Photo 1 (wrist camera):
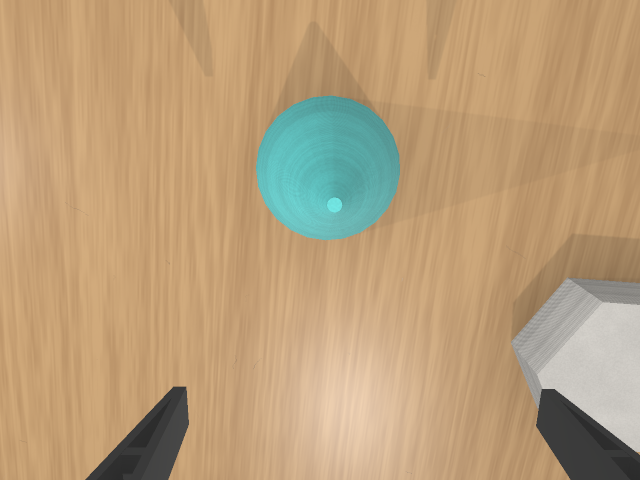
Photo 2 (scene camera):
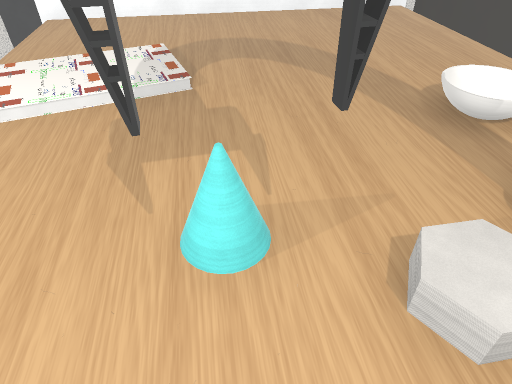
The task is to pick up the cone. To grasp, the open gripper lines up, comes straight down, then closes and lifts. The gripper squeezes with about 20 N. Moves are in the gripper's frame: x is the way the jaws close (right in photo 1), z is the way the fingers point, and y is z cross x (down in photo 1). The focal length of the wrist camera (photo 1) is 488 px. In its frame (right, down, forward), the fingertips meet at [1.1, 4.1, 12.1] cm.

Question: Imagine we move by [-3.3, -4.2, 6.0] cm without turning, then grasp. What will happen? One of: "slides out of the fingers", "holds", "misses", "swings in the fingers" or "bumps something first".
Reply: holds

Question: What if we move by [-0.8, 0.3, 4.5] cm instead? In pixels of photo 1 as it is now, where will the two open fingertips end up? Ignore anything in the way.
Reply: [199, 333] and [457, 335]

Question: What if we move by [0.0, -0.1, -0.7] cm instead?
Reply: [179, 421] and [552, 423]
